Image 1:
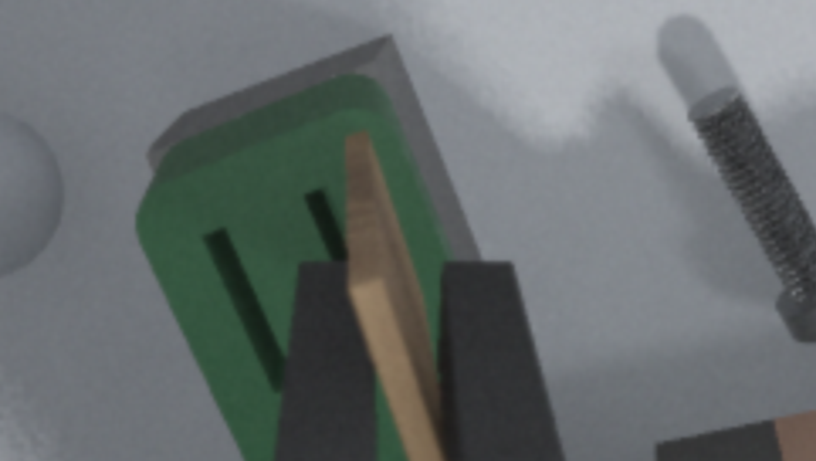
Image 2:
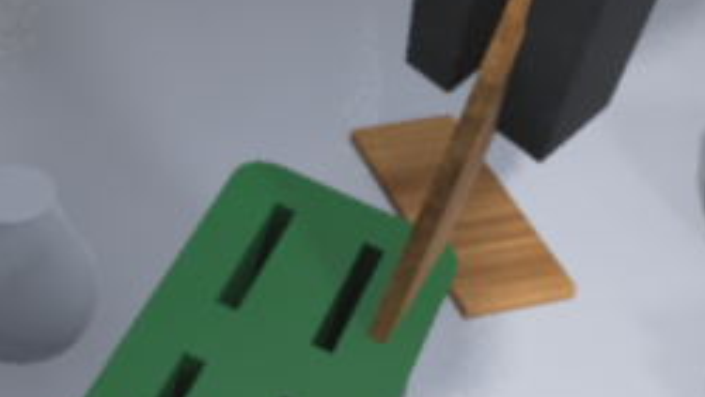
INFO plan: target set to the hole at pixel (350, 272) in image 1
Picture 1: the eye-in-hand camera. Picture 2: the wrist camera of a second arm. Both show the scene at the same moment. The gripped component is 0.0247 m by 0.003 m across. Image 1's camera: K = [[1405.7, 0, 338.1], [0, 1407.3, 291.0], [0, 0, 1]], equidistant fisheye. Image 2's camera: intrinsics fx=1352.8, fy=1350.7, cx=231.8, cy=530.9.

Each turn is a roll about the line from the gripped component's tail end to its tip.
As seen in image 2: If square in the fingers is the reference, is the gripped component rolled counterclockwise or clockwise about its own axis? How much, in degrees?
Counterclockwise, 19 degrees

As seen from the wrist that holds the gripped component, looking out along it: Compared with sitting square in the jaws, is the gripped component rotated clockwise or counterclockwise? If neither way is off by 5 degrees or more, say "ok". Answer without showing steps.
Counterclockwise

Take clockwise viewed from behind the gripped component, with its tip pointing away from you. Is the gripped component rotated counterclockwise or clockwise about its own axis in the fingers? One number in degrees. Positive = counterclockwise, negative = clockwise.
19

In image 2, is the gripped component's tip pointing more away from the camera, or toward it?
Away

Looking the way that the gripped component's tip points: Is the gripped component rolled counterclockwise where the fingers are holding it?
Yes
